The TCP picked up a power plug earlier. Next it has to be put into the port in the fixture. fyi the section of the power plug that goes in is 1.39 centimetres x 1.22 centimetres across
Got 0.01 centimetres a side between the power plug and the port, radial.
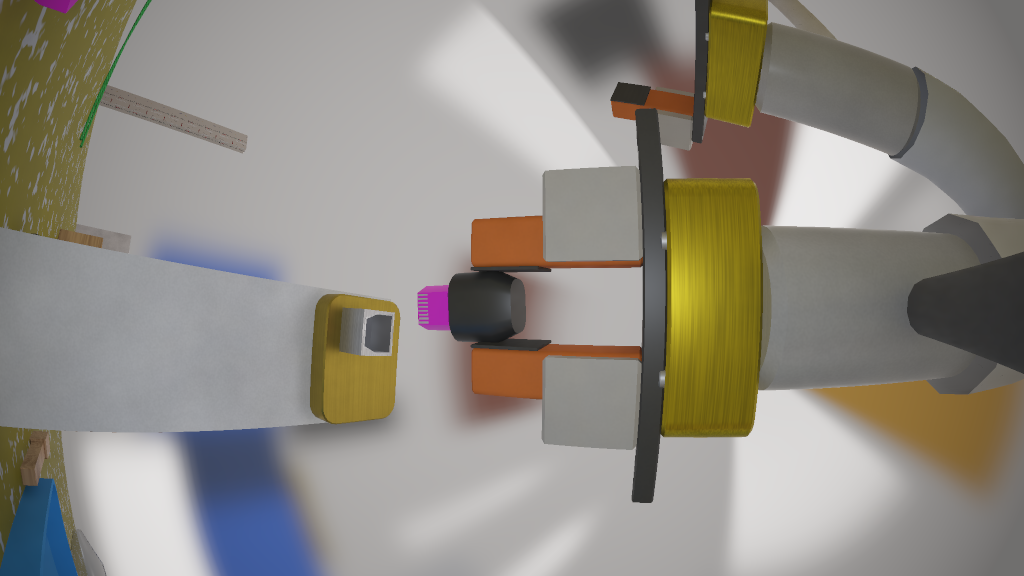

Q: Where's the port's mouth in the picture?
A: (378, 333)

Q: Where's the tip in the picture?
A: (428, 308)

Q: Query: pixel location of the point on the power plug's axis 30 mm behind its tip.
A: (516, 305)

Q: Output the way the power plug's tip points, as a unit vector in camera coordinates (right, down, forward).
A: [-0.92, 0.04, 0.38]

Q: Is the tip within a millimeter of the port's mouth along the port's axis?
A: No

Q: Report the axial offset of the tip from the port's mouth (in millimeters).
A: 29 mm

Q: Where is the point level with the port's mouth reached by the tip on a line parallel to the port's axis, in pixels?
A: (371, 305)

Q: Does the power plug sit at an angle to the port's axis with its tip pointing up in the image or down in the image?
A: Down

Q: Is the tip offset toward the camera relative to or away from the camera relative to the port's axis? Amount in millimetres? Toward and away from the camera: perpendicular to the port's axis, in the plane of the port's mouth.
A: Toward, 4 mm

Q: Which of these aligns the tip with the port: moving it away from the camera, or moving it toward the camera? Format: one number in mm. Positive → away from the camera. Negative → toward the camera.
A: +4

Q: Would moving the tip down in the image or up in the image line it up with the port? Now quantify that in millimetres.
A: Down, 10 mm

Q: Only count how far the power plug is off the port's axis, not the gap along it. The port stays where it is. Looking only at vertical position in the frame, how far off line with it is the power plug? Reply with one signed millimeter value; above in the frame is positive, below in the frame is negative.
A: +10 mm

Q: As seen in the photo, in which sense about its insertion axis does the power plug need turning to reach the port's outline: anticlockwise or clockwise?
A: clockwise

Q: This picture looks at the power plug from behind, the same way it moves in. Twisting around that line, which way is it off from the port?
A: Counterclockwise.

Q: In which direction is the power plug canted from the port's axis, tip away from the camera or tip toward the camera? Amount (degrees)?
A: Toward, 8.2 degrees

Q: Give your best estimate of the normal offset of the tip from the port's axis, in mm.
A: 11 mm
